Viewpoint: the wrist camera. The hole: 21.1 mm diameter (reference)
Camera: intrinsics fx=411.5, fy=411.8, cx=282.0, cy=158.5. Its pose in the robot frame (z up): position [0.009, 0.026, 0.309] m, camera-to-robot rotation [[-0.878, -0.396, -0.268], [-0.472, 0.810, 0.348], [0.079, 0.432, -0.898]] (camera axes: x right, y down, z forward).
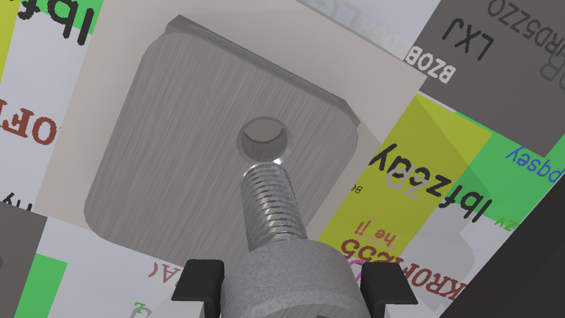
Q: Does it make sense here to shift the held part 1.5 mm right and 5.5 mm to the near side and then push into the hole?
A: No. Swing the held part's back end 4 degrees left and 6 degrees to the near side, pivoting on its tip. Then make that move, and guide it straight in.

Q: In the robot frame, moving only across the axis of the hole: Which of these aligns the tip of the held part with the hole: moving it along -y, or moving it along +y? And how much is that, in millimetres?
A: 5.5 mm -y

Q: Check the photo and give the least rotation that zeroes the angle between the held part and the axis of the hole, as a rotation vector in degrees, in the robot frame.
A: [3, 7, 0]

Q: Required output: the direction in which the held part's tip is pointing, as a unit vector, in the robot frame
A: [0.11, -0.05, -0.99]

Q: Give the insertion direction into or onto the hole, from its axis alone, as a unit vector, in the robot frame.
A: [0.00, 0.00, -1.00]

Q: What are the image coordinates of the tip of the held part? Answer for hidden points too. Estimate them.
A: x=264, y=181

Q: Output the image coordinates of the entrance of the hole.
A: x=264, y=143

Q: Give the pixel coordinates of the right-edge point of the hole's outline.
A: x=288, y=141

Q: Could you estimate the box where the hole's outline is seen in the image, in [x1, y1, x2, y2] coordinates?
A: [241, 120, 288, 164]

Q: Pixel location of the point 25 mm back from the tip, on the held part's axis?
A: x=273, y=221

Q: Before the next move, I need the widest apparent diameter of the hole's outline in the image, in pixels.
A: 47

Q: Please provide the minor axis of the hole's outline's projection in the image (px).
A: 43

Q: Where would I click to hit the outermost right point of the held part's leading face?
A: x=287, y=178

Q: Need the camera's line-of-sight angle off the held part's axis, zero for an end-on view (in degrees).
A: 35

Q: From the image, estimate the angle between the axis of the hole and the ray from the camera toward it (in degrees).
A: 24

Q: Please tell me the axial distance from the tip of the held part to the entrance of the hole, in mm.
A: 25.0

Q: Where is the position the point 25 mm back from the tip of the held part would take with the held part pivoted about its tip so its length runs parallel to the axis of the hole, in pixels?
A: x=267, y=216
